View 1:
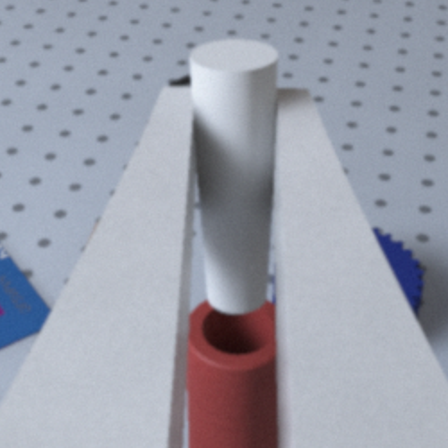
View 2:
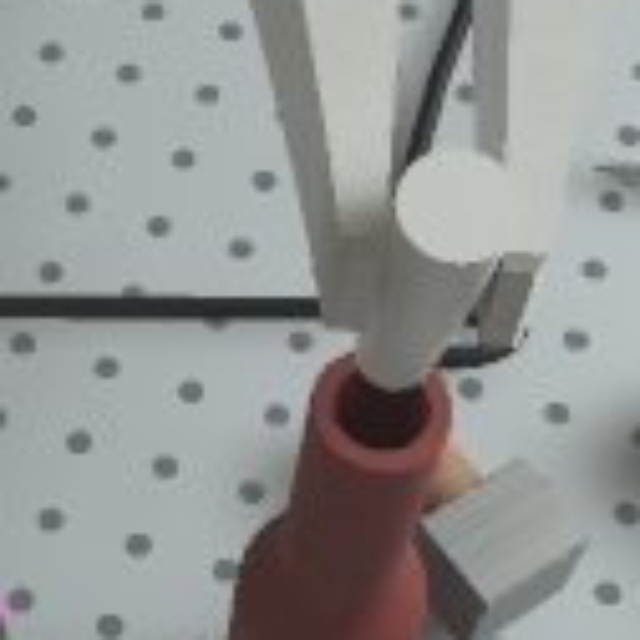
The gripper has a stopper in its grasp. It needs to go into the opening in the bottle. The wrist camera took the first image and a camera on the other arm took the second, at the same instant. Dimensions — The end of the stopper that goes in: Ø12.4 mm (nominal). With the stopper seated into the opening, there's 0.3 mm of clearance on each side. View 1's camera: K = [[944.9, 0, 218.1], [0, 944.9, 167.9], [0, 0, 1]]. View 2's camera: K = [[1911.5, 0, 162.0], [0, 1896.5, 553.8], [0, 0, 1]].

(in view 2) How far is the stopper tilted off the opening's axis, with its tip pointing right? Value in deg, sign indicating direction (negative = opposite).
-3
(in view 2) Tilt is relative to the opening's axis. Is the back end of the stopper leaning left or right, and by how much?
Right, 3°
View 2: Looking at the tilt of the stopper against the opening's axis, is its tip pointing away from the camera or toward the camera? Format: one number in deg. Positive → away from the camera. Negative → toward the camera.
9
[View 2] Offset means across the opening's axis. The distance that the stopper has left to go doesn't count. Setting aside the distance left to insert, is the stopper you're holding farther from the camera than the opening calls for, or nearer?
Farther
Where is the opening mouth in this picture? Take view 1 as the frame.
(237, 327)
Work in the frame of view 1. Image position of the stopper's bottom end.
(237, 295)
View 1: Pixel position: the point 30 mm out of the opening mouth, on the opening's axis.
(239, 198)
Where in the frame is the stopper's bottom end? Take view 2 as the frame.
(394, 352)
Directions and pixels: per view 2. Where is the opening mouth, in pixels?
(381, 407)
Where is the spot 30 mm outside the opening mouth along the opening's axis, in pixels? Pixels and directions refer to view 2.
(415, 287)
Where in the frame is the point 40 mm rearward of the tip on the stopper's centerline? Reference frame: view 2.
(451, 220)
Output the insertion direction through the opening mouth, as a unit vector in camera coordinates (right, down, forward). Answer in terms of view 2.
[-0.02, 0.40, 0.92]
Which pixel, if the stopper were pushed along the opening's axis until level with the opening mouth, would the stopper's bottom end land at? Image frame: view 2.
(383, 391)
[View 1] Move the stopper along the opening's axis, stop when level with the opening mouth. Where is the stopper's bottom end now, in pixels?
(236, 338)
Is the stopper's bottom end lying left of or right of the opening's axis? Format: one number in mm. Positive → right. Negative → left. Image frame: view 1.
-0.1
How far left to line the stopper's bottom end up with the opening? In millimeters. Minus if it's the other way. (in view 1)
-0.1
